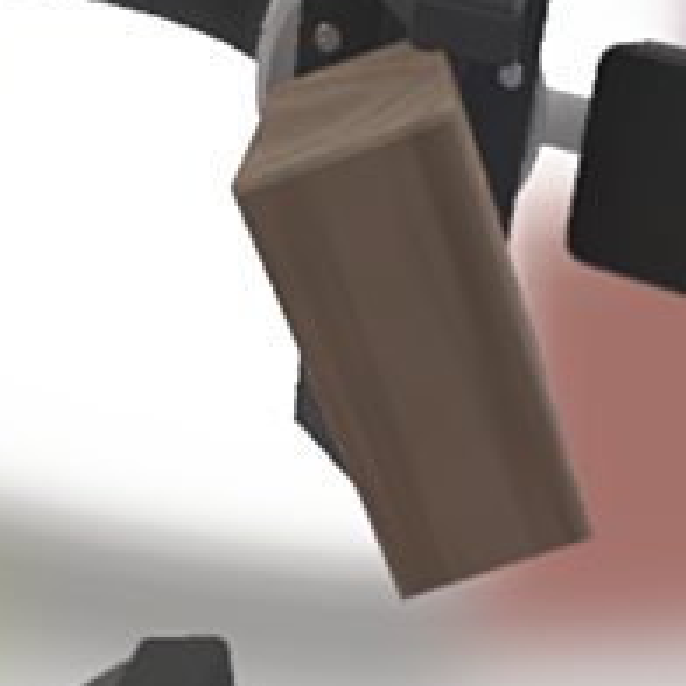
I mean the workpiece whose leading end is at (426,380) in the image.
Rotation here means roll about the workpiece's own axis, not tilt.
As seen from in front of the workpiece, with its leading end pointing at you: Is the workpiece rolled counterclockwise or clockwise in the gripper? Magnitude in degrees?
28° counterclockwise
